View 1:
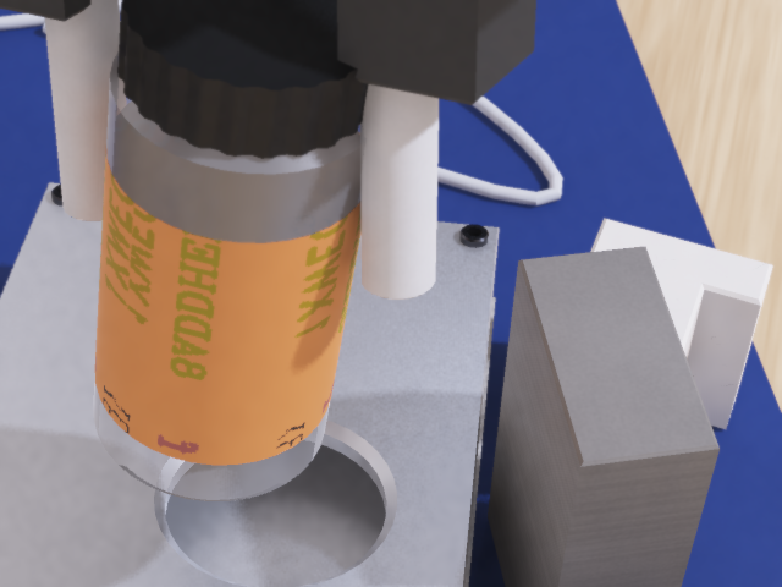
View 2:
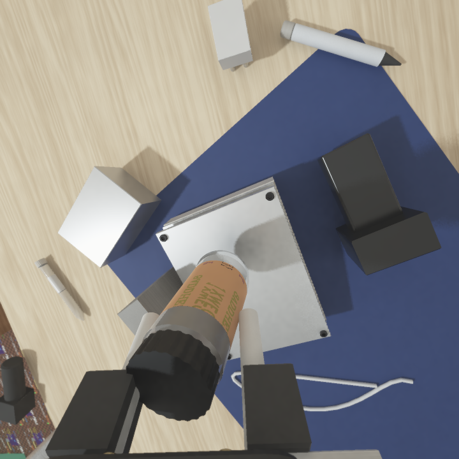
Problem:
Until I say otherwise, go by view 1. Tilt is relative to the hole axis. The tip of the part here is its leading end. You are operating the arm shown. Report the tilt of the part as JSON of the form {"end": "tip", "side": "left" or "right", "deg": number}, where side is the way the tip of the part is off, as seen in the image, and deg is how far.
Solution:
{"end": "tip", "side": "left", "deg": 6}

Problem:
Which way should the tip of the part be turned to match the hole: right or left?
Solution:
Right

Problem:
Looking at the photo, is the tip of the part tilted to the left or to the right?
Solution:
To the left.

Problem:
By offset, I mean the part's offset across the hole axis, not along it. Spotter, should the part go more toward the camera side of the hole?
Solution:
No

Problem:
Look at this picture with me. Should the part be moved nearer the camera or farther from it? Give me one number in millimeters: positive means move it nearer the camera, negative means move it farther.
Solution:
-9 mm

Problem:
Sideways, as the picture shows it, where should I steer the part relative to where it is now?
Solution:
Further right

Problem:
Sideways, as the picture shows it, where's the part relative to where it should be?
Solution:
Too far left

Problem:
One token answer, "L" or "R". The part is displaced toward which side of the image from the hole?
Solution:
L

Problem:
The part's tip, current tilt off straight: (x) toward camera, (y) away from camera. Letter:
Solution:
y

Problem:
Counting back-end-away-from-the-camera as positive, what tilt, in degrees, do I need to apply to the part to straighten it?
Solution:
4 degrees

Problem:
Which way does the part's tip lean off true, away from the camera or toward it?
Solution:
Away
